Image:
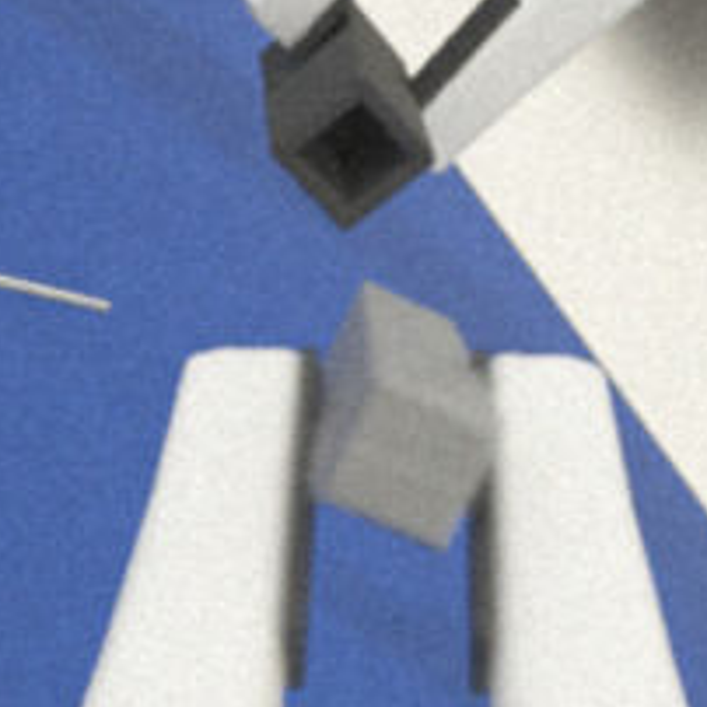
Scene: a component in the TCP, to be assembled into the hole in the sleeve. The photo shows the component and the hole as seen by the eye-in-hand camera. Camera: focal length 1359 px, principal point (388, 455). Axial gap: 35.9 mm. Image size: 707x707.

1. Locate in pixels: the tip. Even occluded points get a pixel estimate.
(386, 343)

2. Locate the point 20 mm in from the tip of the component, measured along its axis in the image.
(396, 399)

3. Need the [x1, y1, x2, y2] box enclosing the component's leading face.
[330, 287, 442, 398]

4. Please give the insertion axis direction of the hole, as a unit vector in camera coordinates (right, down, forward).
[-0.12, -0.61, 0.78]

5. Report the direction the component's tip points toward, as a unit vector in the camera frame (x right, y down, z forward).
[-0.03, -0.25, 0.97]

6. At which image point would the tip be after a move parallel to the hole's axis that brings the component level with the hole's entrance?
(342, 133)

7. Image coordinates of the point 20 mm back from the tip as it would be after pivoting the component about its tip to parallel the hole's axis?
(423, 521)

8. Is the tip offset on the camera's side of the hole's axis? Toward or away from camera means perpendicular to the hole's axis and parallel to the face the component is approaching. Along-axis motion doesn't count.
yes

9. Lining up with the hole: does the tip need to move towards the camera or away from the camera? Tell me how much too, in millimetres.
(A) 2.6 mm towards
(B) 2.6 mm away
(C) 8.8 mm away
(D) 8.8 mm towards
B

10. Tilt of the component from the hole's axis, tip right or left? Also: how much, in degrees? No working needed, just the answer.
0°

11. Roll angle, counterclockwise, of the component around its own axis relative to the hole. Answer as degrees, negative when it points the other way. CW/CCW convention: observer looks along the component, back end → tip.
+25

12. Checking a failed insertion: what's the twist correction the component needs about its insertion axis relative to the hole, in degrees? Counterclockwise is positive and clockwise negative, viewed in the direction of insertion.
-25°

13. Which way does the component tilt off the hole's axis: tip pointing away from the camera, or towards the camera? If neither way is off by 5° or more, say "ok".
away

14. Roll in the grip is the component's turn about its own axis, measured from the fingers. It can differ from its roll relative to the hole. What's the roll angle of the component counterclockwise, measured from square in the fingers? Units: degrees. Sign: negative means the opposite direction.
-24
